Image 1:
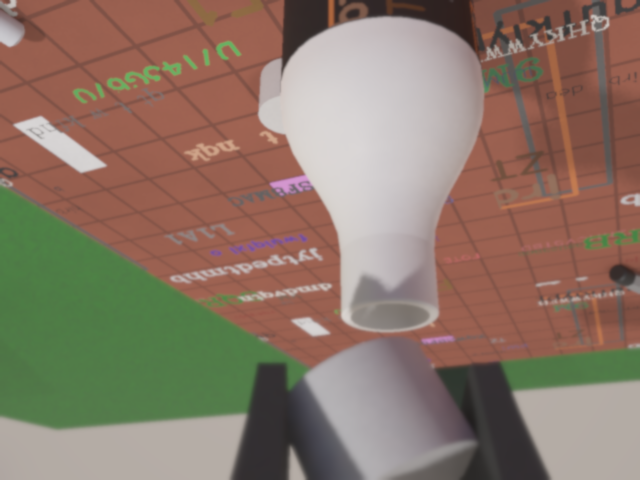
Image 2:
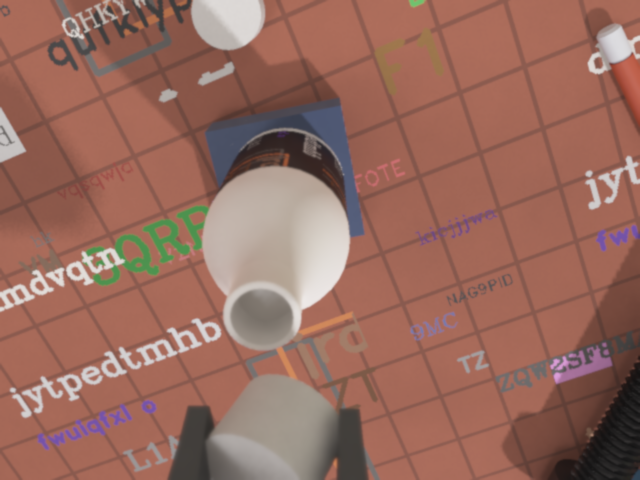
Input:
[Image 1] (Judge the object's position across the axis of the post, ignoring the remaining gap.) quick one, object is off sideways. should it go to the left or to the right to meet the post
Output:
to the right
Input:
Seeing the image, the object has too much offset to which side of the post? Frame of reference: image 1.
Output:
The left
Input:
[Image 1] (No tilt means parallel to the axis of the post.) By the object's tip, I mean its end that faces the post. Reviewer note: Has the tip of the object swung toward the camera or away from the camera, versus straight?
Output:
The tip has swung 11° away from the camera.
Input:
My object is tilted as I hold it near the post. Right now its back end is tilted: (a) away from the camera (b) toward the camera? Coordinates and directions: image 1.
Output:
b
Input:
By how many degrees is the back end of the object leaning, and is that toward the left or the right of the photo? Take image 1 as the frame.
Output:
25°, toward the right.
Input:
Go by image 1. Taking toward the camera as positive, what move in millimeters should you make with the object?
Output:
-14 mm
